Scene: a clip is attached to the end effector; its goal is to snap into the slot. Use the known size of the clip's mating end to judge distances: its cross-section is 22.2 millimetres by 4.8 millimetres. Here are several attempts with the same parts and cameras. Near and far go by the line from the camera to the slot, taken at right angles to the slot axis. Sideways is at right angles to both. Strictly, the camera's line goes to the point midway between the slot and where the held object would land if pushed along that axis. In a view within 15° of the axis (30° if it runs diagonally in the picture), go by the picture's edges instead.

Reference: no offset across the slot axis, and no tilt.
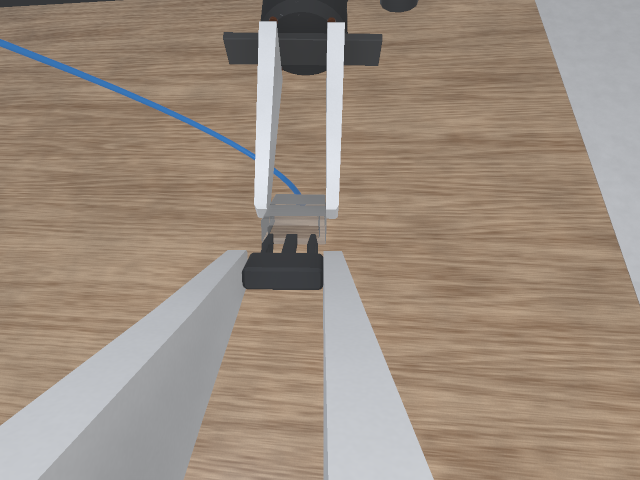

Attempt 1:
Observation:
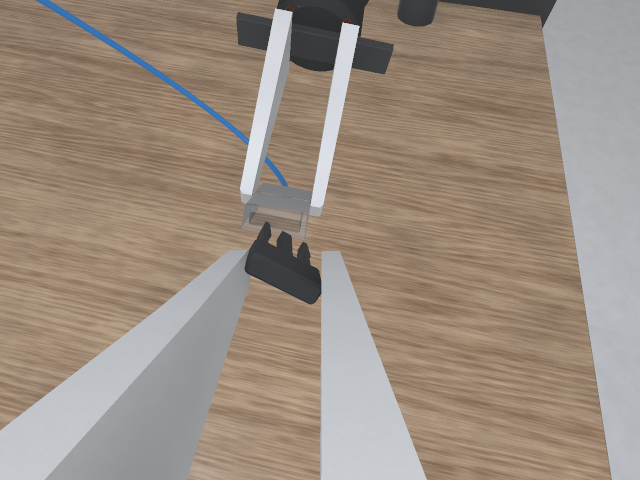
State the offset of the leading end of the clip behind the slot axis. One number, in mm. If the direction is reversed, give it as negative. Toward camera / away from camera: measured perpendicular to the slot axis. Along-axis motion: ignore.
1

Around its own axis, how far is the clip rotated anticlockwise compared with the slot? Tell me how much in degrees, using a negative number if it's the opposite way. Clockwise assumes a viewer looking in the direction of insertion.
-21

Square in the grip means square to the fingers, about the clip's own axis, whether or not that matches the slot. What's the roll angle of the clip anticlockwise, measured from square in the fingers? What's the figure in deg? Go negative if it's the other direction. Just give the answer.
-31

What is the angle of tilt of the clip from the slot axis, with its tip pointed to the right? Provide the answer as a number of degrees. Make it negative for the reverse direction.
-6
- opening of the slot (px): (275, 222)
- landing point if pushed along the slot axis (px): (286, 228)
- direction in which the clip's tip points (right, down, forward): [-0.09, -0.33, 0.94]
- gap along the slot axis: 12 mm

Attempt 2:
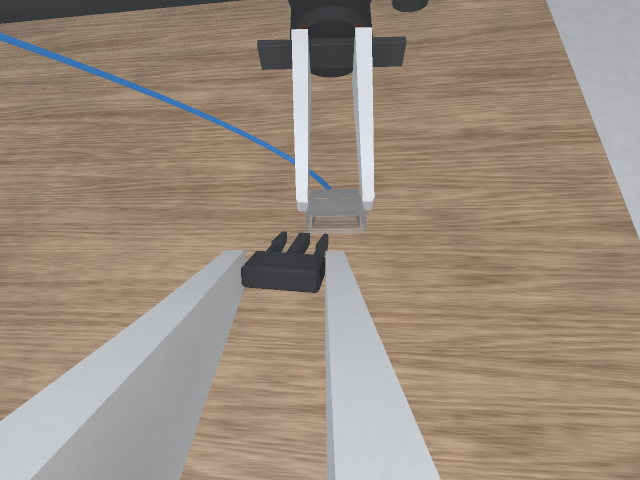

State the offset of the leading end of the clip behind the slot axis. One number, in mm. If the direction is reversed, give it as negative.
0

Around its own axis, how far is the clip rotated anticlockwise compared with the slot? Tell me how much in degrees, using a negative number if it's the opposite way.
-2

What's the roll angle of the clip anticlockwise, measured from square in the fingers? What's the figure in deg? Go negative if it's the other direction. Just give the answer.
0

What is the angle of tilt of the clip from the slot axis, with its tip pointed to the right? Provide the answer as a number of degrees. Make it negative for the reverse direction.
8
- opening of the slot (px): (336, 222)
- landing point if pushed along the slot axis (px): (308, 220)
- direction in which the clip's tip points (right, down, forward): [0.16, -0.32, 0.93]
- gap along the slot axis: 28 mm

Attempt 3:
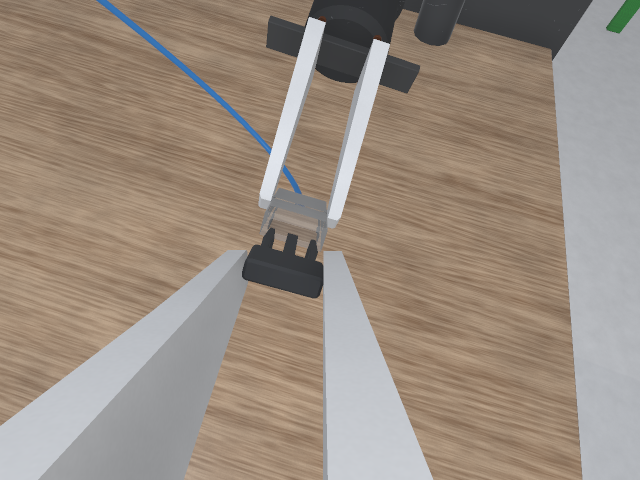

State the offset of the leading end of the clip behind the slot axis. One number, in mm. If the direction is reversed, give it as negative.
0

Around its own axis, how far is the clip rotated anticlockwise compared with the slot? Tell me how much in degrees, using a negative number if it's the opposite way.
0

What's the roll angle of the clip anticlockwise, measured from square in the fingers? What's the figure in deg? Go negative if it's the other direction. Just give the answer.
-16

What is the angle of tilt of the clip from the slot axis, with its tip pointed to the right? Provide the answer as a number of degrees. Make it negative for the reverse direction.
0
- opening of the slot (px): (293, 231)
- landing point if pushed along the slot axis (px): (293, 231)
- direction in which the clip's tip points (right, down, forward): [0.00, -0.31, 0.95]
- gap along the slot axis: 11 mm

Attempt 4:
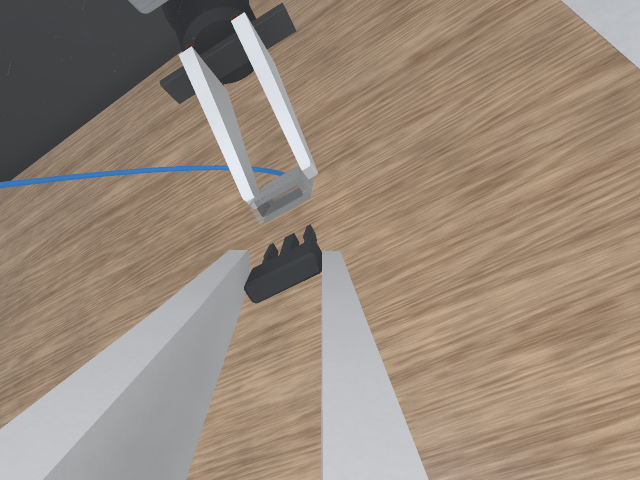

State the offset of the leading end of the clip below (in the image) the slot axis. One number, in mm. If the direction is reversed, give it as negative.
10

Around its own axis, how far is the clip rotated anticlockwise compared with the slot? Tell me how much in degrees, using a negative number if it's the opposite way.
-2

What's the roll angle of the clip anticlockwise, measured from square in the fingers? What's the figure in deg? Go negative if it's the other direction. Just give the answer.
28

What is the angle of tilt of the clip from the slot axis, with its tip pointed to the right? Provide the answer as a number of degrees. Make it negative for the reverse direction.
0
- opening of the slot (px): (279, 201)
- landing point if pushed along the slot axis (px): (296, 221)
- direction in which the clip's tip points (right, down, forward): [0.00, -0.30, 0.95]

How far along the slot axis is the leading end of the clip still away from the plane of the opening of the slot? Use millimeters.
Hard to tell when looking along the axis: probably 22 to 43 mm. A side view would settle it.

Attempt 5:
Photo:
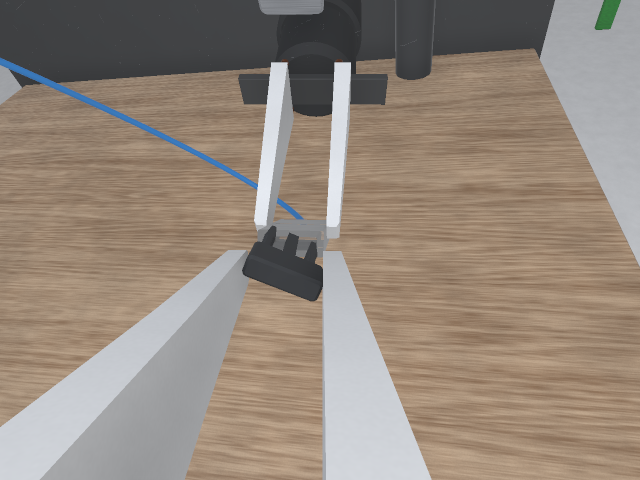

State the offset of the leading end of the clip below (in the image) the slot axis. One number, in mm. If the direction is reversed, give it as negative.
-3

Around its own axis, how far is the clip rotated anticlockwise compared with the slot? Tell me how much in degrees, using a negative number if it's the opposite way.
-23

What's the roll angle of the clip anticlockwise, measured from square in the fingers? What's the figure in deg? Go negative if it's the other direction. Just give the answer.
-23

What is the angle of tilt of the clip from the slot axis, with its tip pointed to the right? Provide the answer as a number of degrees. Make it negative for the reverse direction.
-4
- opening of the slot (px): (290, 243)
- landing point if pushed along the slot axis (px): (293, 237)
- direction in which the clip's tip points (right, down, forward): [0.00, -0.31, 0.95]

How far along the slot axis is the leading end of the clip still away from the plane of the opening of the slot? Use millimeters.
Hard to tell when looking along the axis: probably 0 to 18 mm. A side view would settle it.

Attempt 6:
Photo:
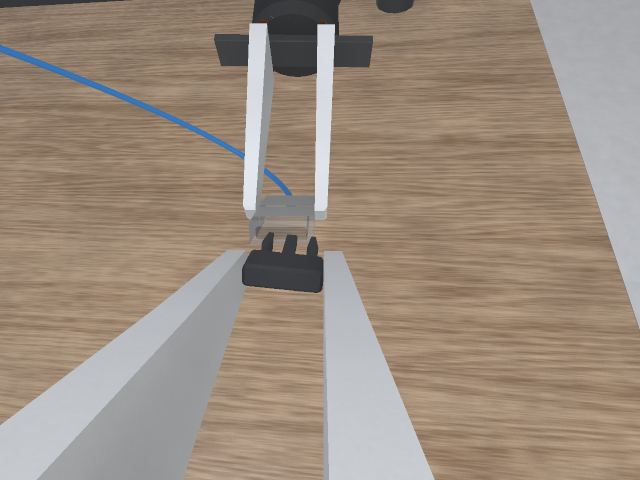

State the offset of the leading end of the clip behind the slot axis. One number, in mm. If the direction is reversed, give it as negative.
-2

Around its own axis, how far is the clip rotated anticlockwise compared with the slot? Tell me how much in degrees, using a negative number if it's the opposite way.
-6

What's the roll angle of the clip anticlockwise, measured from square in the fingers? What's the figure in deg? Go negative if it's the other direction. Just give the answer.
-6

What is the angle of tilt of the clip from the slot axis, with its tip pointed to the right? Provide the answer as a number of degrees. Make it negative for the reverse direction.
0
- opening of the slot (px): (281, 233)
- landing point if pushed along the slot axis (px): (293, 232)
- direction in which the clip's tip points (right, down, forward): [0.00, -0.30, 0.96]
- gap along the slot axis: 11 mm

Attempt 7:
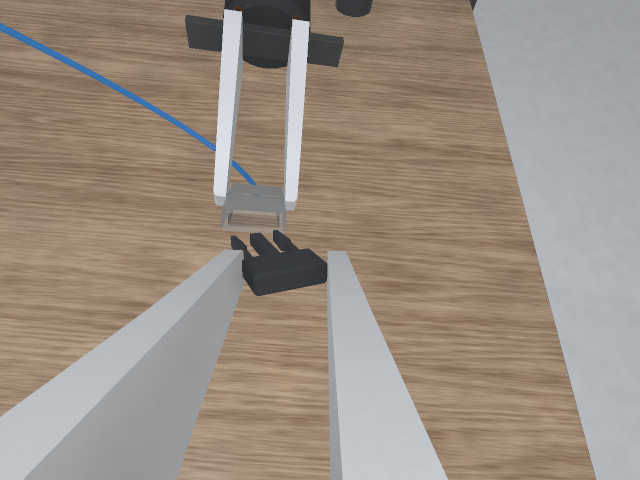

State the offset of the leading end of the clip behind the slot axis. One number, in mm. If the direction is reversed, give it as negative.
2

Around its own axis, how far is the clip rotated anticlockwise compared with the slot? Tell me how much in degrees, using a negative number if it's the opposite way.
6

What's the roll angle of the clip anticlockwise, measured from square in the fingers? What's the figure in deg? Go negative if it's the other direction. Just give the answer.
-1

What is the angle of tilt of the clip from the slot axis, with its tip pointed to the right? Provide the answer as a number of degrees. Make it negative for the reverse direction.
-18
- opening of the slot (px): (254, 220)
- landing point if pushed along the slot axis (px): (256, 224)
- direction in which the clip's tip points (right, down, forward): [-0.43, -0.32, 0.84]
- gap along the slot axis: 20 mm
